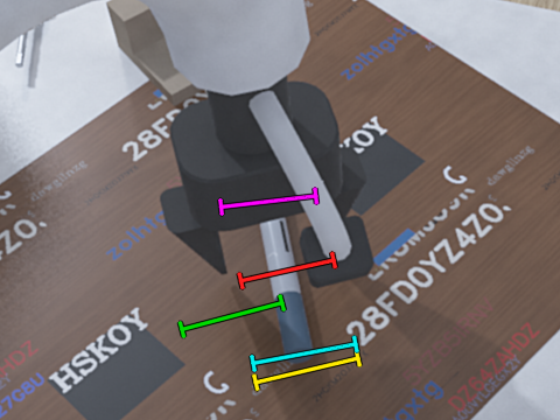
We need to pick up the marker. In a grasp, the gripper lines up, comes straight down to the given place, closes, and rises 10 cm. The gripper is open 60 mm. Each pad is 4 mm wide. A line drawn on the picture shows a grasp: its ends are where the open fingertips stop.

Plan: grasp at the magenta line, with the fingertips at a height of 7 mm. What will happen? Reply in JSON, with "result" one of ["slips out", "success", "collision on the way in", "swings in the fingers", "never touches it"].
{"result": "success"}
